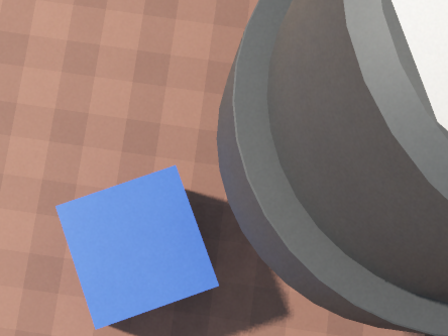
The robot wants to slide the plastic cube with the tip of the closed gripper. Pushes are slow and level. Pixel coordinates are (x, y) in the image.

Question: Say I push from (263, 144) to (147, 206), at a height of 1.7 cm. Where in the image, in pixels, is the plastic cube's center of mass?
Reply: (137, 249)

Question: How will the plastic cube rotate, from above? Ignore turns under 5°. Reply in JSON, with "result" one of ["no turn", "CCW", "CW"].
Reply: {"result": "CCW"}
